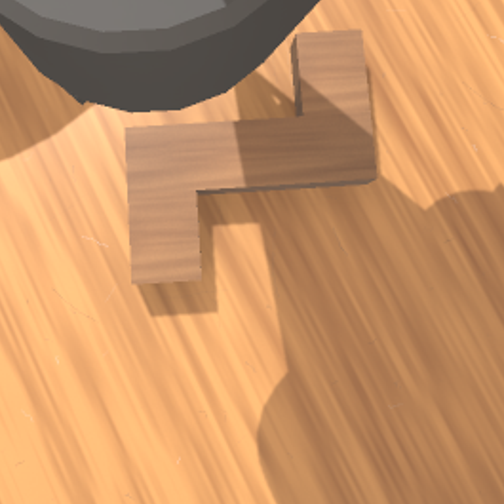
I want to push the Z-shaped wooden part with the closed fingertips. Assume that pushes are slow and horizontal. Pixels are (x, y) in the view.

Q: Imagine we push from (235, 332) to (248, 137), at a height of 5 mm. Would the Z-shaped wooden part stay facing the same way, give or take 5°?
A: Yes.
